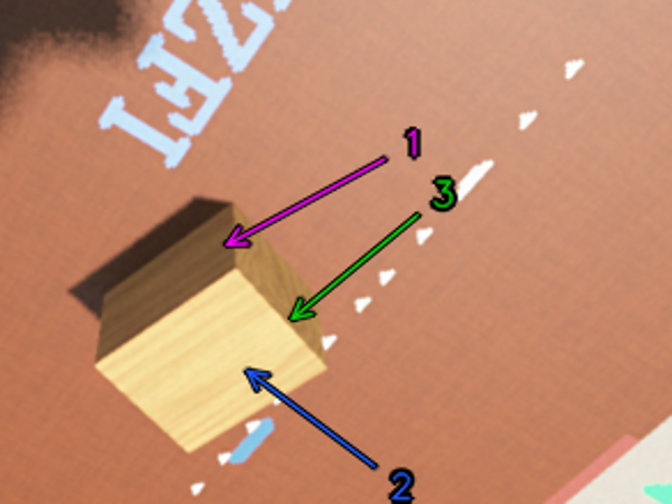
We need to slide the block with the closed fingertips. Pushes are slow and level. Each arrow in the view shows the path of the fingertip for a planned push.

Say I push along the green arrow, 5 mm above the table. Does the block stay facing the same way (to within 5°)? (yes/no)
no
